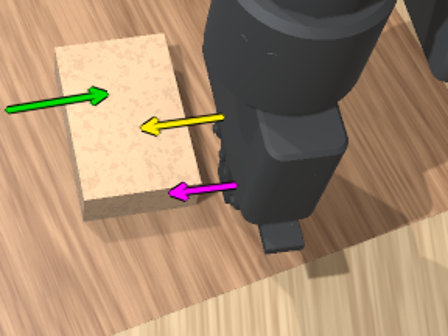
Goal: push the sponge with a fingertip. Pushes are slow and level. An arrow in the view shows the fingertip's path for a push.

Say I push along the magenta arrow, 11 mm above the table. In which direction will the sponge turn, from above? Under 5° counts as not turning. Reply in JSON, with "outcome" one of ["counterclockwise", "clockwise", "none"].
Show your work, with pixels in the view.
The push goes from (234, 185) to (172, 193).
In the view, it goes mostly left.
The center of mass is at (124, 125).
The push's line passes below the center of mass.
Pushing left, below the center of mass, turns it clockwise.
Answer: {"outcome": "clockwise"}
